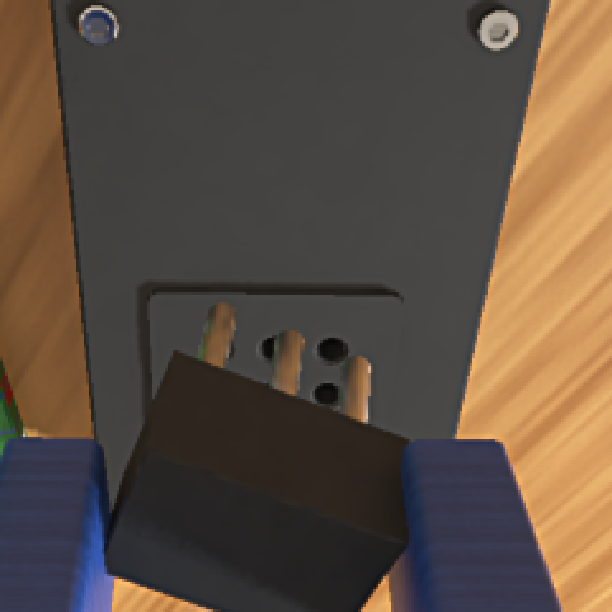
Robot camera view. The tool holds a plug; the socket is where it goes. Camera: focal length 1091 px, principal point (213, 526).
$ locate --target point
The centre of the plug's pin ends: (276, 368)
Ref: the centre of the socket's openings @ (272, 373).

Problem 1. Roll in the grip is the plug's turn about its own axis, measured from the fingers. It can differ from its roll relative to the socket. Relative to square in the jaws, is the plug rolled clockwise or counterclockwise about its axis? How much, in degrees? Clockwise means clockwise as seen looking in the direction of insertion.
Clockwise, 21°
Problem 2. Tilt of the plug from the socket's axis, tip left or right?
Right
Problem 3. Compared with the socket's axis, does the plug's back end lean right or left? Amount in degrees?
Left, 6°
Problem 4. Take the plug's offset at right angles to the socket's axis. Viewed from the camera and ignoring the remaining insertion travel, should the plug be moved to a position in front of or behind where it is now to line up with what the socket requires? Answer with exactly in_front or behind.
behind
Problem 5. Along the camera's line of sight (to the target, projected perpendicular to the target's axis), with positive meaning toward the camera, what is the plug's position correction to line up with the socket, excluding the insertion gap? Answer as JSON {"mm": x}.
{"mm": -20.5}
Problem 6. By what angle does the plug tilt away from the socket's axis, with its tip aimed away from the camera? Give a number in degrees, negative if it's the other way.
3
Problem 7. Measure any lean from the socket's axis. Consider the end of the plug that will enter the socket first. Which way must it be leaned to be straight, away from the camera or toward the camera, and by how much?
Toward the camera, 3°
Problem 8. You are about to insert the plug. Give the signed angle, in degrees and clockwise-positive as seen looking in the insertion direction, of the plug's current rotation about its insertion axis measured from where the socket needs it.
+20°
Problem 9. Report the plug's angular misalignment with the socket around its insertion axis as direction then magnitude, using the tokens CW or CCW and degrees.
CW 20
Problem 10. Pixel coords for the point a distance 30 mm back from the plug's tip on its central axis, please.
(246, 554)
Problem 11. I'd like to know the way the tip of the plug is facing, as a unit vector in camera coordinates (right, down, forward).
[0.14, -0.68, 0.72]
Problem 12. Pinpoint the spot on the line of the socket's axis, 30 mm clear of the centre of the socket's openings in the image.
(276, 524)
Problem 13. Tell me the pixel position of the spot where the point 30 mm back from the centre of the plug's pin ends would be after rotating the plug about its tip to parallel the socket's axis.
(282, 566)
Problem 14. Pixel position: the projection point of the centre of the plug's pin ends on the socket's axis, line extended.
(275, 498)
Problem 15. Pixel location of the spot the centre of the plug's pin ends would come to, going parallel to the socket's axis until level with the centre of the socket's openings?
(272, 246)
